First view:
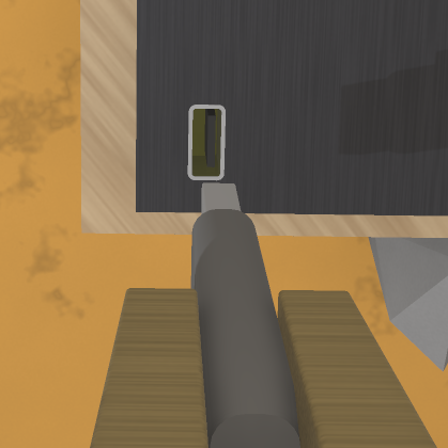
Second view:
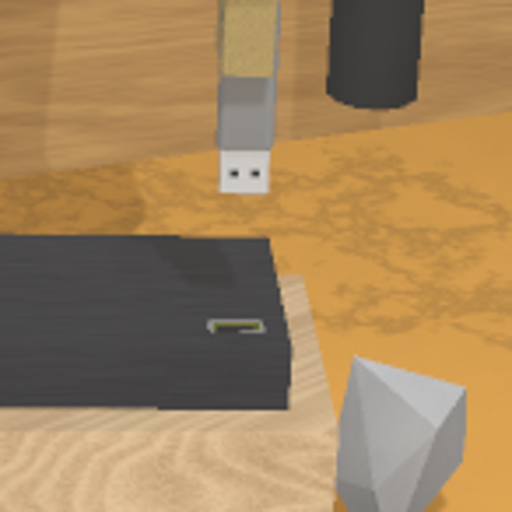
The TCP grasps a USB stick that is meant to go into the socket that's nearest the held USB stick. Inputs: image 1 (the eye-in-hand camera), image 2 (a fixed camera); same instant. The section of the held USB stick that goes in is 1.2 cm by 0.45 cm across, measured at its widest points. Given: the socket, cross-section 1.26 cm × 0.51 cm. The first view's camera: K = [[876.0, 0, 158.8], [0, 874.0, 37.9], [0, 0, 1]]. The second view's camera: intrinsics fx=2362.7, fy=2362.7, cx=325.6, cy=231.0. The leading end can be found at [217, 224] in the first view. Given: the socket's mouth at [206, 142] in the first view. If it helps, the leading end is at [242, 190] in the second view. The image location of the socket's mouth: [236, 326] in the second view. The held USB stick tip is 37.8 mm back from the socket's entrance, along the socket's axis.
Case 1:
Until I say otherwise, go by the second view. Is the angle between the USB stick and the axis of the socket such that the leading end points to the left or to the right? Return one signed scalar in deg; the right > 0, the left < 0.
0
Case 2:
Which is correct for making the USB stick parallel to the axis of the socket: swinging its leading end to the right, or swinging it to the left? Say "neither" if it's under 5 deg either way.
neither
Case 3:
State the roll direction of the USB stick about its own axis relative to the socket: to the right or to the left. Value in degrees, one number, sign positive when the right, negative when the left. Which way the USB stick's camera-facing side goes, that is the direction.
0
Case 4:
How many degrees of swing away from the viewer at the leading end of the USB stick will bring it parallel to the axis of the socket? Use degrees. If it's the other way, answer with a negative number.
0
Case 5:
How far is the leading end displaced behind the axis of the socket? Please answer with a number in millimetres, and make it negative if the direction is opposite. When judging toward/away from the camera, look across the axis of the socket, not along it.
-0.2
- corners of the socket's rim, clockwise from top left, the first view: [192, 108], [221, 108], [220, 176], [191, 176]
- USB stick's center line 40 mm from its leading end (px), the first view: [240, 394]
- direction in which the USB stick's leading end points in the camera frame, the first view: [0.01, -0.17, 0.98]
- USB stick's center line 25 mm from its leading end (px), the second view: [247, 96]
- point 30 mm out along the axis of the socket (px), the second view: [241, 218]
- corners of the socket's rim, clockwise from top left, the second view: [211, 321], [260, 322], [261, 331], [212, 330]
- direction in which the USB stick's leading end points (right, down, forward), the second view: [-0.06, 0.91, 0.41]
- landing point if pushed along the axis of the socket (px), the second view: [236, 326]
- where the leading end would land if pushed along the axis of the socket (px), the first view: [205, 142]
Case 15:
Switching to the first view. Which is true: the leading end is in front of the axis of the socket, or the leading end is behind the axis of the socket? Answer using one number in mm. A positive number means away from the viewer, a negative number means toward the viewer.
-0.1
